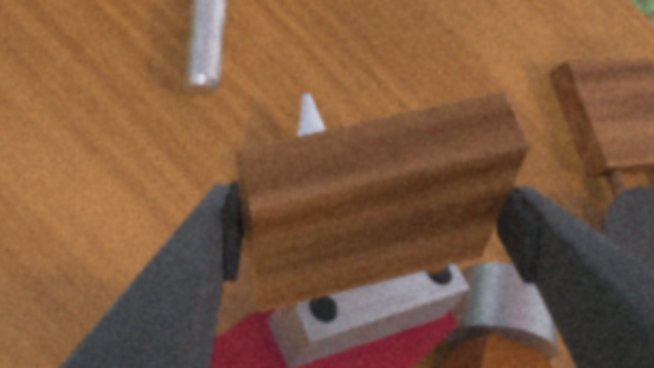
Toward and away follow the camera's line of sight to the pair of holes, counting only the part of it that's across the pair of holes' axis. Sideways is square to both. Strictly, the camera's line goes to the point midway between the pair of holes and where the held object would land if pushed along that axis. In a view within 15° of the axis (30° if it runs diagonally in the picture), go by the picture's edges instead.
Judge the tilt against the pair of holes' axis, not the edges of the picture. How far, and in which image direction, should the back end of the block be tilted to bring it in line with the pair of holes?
11° to the right

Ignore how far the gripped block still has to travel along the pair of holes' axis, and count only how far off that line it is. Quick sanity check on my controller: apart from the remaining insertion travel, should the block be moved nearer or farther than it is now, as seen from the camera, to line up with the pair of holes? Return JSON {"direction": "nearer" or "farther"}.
{"direction": "farther"}

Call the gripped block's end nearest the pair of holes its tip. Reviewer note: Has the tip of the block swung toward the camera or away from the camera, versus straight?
The tip has swung 17° away from the camera.

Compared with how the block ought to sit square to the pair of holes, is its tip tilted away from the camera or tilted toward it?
Away from the camera

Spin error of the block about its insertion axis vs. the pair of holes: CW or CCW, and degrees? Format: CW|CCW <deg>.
CW 10

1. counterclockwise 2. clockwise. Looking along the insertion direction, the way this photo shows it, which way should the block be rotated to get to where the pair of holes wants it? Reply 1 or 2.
1

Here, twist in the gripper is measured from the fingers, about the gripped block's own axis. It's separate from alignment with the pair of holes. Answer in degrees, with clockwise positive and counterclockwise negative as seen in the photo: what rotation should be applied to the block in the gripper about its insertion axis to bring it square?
+15°

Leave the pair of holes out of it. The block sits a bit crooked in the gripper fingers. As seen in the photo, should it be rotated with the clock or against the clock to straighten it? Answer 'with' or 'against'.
with

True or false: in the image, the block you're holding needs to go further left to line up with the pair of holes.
False

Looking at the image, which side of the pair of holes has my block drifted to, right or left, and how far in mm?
Left, 5 mm

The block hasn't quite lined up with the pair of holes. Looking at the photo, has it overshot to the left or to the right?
It has overshot to the left.
